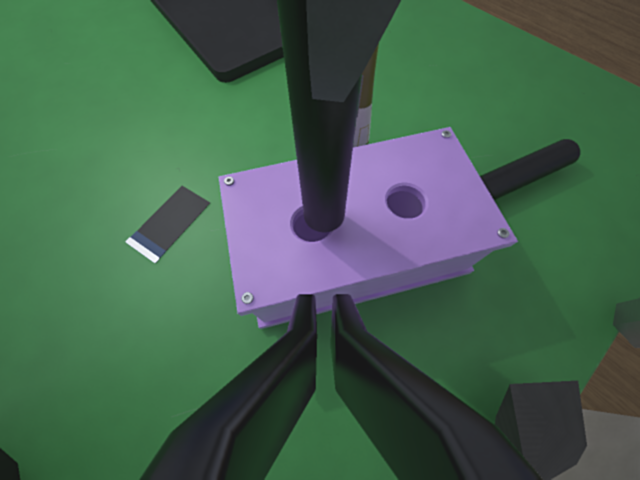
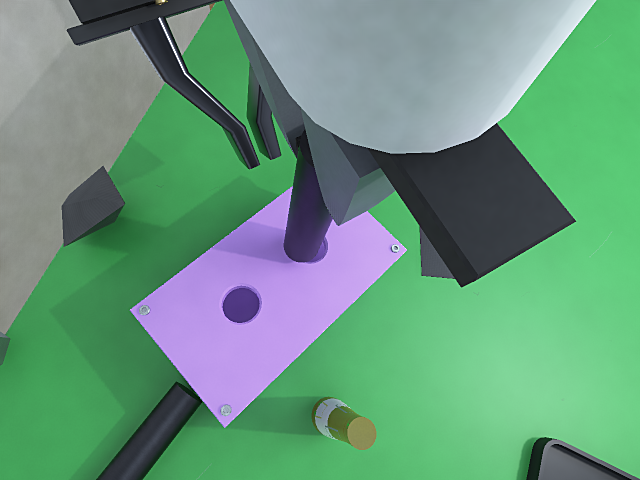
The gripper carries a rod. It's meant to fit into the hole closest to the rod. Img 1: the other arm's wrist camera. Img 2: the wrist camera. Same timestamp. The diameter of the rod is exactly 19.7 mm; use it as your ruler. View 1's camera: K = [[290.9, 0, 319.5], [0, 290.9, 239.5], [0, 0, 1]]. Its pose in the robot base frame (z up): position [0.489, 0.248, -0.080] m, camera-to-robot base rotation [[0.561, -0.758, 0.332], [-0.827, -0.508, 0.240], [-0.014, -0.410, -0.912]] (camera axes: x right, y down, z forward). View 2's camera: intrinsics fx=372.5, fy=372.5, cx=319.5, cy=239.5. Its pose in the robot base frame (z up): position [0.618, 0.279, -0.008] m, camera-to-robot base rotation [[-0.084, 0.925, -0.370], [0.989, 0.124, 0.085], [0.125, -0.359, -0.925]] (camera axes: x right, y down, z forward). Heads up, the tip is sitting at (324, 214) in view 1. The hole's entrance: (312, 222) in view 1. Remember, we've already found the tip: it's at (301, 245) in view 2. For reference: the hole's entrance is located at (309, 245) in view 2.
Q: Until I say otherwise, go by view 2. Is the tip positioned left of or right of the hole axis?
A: left
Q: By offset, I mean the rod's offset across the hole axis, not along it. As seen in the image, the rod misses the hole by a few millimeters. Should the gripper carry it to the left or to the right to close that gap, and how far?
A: To the right, 4 mm
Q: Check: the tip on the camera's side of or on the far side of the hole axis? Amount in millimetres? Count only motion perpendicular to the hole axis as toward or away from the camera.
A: camera's side, 4 mm
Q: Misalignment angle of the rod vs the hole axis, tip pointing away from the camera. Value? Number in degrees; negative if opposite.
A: 1
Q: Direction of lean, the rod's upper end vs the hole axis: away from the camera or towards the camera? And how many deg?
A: towards, 1°
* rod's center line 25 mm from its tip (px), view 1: (324, 181)
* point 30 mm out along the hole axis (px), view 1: (309, 188)
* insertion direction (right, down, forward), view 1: [0.01, 0.41, 0.91]
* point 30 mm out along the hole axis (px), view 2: (314, 224)
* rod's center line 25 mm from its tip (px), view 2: (306, 229)
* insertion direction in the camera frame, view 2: [-0.12, 0.36, 0.93]
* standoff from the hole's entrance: 8 mm
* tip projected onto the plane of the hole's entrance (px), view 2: (300, 250)
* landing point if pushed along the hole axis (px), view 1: (324, 221)
